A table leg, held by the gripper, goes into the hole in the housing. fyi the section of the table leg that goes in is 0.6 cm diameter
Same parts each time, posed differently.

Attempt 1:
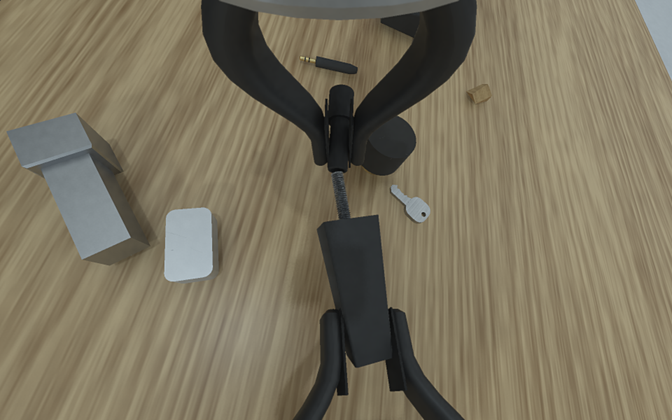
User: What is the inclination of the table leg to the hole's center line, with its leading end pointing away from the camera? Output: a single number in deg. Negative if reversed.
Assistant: -1.4
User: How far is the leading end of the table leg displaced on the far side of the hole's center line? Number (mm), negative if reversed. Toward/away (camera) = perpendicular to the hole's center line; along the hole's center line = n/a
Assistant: 1.6
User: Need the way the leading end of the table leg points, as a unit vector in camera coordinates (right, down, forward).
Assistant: [-0.17, -0.97, 0.15]

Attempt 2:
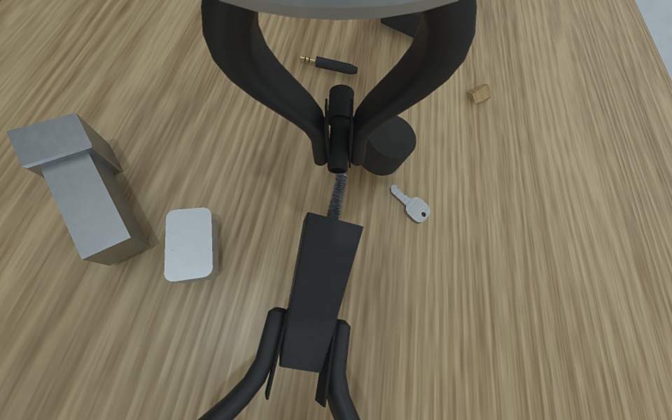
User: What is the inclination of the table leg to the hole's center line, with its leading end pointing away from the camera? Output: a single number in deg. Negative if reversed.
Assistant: 2.8
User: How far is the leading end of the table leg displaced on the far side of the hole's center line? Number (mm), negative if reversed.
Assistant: 2.1
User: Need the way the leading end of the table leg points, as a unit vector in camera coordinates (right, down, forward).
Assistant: [0.21, -0.95, 0.23]

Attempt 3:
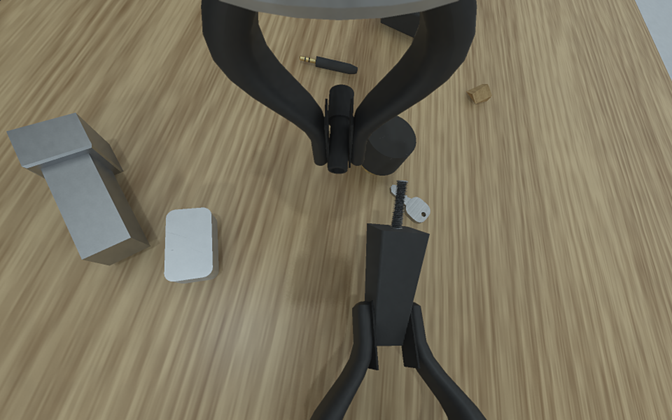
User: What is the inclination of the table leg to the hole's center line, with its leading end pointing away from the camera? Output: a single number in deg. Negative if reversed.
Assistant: -15.5
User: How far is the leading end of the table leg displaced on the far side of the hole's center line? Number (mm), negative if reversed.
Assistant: 10.6
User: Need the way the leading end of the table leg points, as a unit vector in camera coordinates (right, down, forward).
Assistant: [0.10, -0.99, -0.09]

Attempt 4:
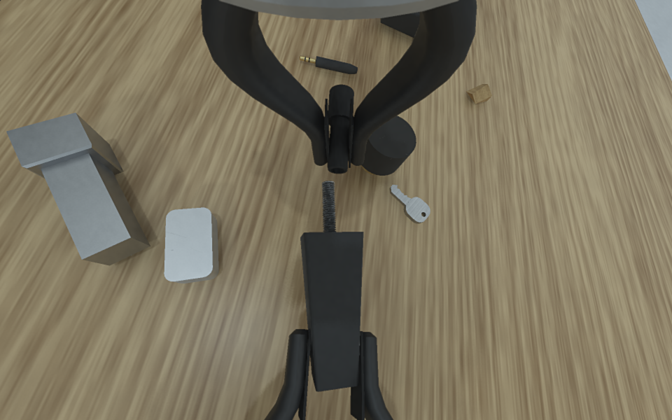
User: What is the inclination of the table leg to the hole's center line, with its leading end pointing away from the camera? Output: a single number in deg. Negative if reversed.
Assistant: -0.7
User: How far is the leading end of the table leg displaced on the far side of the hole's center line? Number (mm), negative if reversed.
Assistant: -1.9
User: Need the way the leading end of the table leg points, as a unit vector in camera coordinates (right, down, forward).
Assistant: [-0.03, -0.98, 0.17]

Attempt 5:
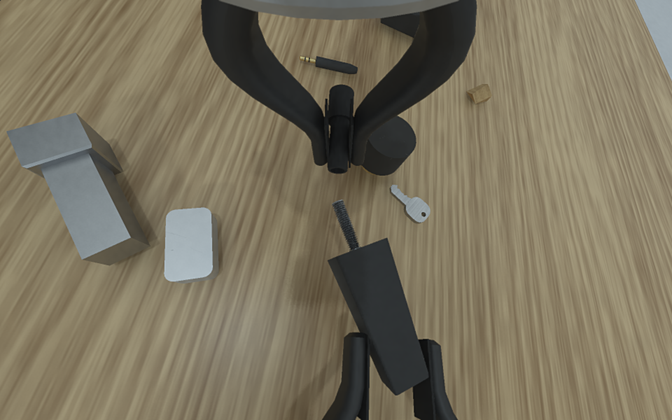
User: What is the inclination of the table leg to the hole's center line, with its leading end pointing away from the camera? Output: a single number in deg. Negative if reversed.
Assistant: -0.6
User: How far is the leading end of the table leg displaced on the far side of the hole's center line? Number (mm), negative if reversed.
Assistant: 4.1
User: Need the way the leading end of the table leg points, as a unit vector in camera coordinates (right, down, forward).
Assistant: [-0.35, -0.92, 0.16]
